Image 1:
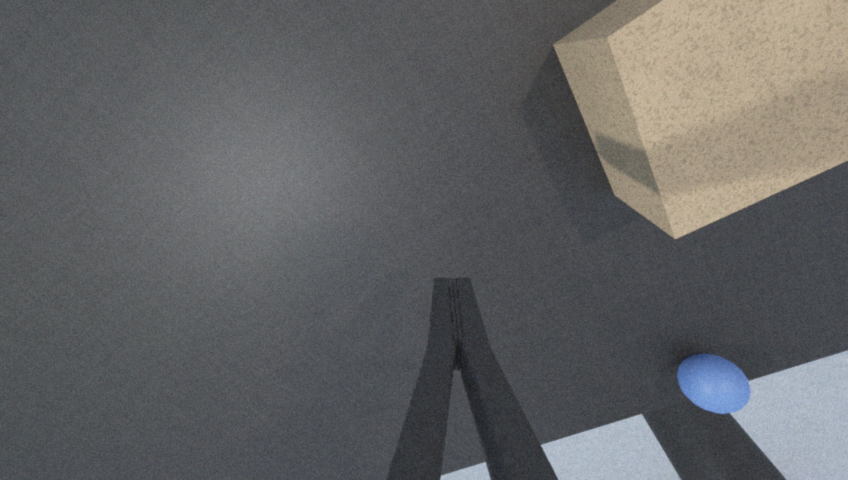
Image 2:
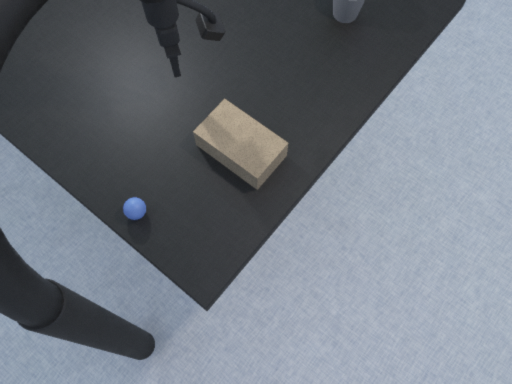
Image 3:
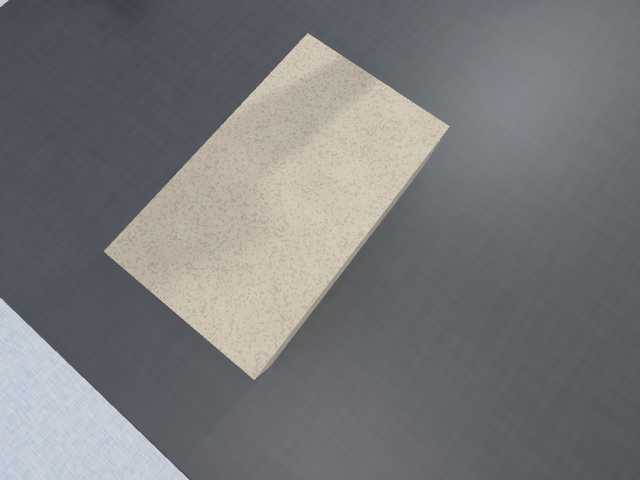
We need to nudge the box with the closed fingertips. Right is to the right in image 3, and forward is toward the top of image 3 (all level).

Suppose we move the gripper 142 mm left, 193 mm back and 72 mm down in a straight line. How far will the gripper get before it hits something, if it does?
About 146 mm
